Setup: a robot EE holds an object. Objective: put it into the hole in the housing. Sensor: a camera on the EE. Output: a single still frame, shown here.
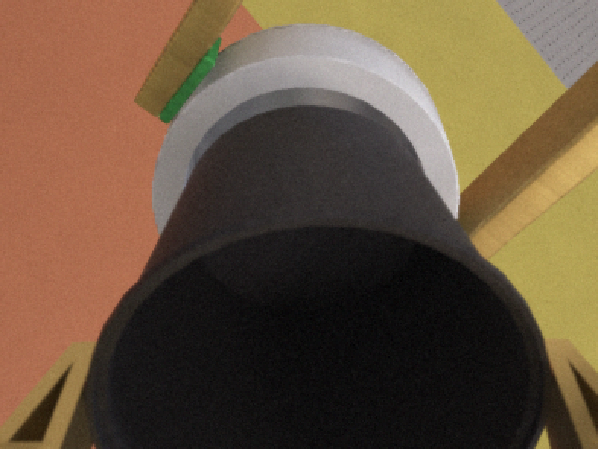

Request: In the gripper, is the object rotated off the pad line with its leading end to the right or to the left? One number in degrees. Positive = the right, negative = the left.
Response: -3
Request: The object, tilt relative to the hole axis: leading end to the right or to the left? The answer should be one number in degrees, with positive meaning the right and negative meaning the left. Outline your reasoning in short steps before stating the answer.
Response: Leading end at (306,215)
50 mm back along its center line: (319,408)
If it were straight, that would be at (303,375)
The difference has a component of 17.7 px to the right
At about 7.2 px/mm, that's 17.7 / 7.2 = 2.5 mm
Its rear end leans asin(2.5 / 50) = 3° that way, so its leading end points to the left
So: -3
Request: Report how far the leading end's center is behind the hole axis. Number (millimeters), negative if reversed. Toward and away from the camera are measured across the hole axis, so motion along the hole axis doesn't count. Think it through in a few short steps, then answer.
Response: Leading end at (306,215), hole at (305,204)
Gap along the axis ≈ 11.0 mm
Pushed straight in, it lands at (306,190)
Its miss has a component of 13.7 px toward the viewer
Scale that way ≈ 4.58 px/mm
Offset = 13.7 / 4.58 = 3.0 mm
So: -3.0
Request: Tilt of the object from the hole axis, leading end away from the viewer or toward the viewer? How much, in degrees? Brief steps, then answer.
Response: Leading end at (306,215)
50 mm back along its center line: (319,408)
If it were straight, that would be at (303,375)
The difference has a component of 33.7 px away from the viewer
At about 5.93 px/mm, that's 33.7 / 5.93 = 5.7 mm
Its rear end leans asin(5.7 / 50) = 7° that way, so its leading end points toward the viewer
So: Toward, 7°
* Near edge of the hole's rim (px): (307,87)
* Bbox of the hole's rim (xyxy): [182, 87, 427, 309]
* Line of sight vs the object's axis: 33°
